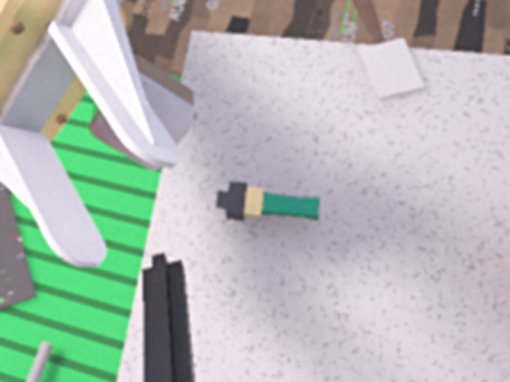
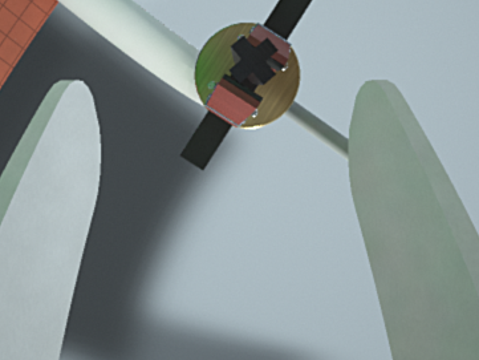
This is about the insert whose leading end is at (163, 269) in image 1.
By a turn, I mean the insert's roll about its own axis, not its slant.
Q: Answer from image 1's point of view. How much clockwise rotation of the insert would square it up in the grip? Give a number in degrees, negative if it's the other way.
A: 17
